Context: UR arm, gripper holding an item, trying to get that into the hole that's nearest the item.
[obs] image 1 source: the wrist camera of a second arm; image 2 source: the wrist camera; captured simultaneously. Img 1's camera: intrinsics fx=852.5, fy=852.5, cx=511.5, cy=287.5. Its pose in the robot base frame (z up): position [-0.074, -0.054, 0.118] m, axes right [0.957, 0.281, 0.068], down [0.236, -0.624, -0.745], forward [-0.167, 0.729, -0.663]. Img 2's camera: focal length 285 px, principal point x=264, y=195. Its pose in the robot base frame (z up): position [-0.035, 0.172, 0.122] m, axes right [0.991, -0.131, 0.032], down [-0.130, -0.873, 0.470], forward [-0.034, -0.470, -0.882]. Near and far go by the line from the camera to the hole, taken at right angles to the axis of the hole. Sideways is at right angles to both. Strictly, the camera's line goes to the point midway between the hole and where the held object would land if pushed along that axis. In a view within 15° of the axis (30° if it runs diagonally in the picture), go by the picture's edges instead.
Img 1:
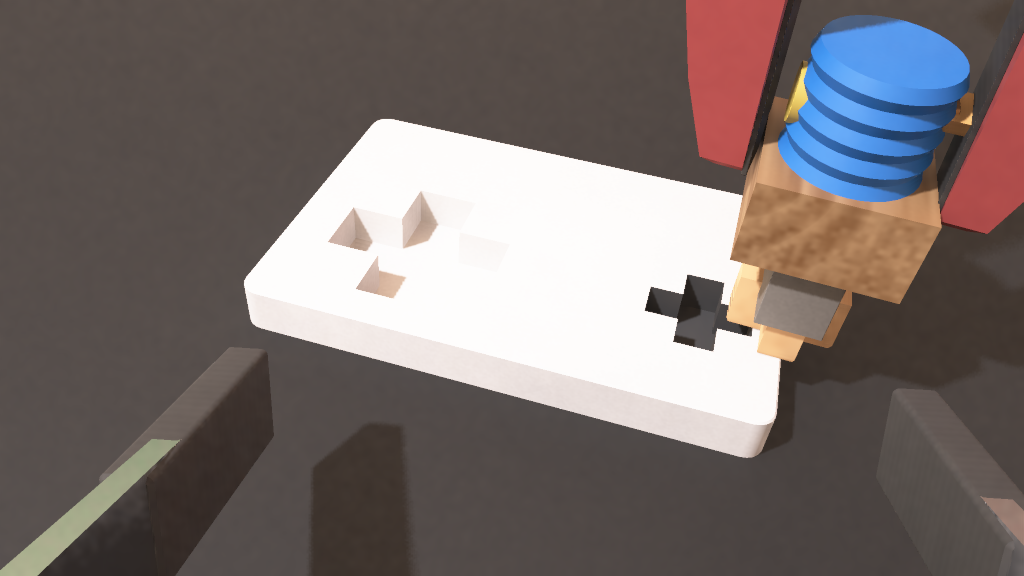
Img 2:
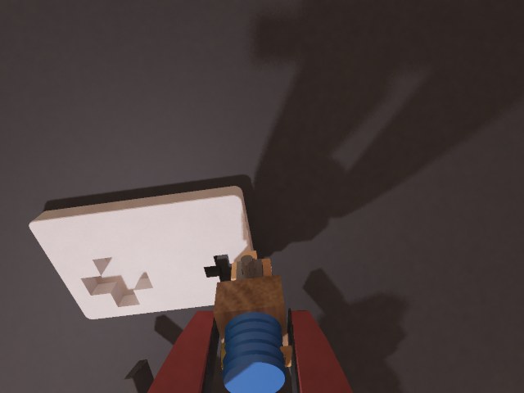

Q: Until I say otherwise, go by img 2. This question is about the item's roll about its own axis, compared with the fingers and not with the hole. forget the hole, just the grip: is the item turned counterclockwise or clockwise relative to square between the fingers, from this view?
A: counterclockwise
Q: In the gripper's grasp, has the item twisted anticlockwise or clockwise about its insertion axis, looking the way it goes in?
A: Anticlockwise
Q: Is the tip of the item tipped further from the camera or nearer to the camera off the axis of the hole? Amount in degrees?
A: 1.1° nearer
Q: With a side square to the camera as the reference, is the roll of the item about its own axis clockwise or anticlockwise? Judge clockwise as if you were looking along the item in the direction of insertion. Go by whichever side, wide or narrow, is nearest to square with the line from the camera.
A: anticlockwise
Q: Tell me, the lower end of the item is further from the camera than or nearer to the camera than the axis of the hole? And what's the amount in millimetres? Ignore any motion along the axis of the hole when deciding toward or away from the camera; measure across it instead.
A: 4.8 mm nearer
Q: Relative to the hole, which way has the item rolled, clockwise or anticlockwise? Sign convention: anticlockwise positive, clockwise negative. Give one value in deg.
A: -1.3
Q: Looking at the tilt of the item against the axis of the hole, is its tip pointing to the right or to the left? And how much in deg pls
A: 1.5° left
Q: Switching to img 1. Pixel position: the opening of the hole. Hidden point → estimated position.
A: x=699, y=311
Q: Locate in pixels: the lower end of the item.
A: x=778, y=323
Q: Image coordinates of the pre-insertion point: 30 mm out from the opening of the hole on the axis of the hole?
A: x=738, y=180
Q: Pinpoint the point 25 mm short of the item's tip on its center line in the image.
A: x=822, y=219
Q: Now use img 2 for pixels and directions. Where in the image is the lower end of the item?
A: x=251, y=265
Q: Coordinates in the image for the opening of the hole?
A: x=224, y=270
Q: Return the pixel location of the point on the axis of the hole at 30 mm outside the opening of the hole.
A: x=217, y=319
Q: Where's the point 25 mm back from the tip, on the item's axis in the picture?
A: x=252, y=305
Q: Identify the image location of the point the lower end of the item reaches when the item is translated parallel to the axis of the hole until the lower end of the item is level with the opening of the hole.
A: x=251, y=264
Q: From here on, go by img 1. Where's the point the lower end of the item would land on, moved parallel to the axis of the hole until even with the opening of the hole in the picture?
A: x=777, y=324
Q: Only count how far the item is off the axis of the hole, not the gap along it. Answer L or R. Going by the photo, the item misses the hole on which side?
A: R
